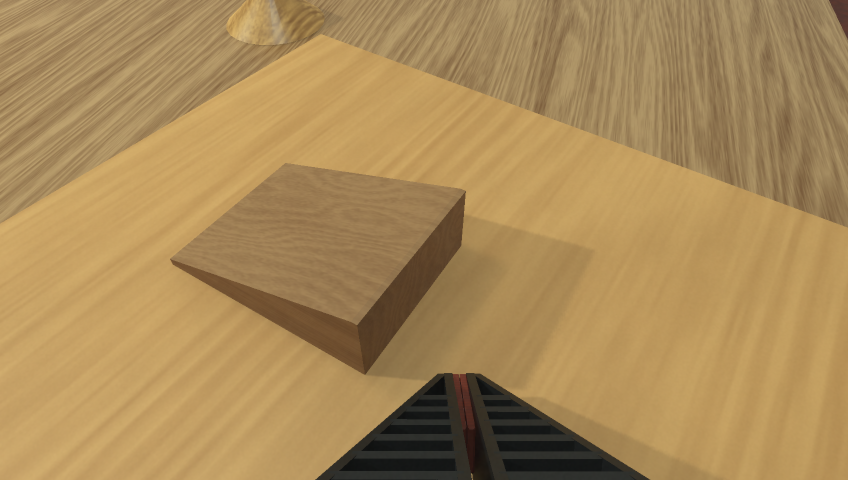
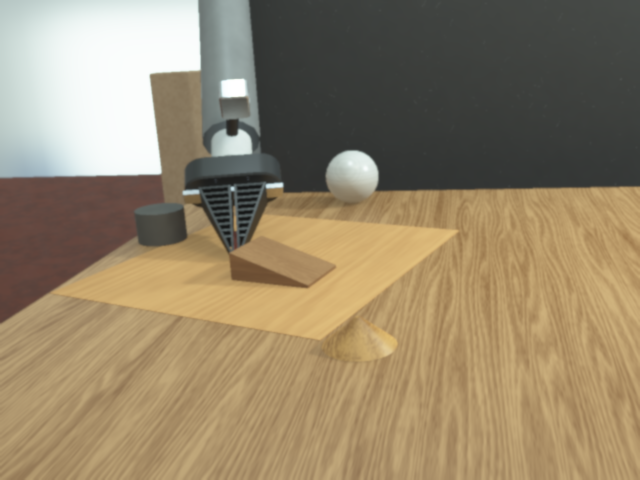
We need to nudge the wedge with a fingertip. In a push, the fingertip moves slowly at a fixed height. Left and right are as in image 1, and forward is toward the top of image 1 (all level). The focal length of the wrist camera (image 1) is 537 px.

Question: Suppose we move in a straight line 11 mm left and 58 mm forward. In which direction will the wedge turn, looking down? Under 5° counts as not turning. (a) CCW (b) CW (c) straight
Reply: a
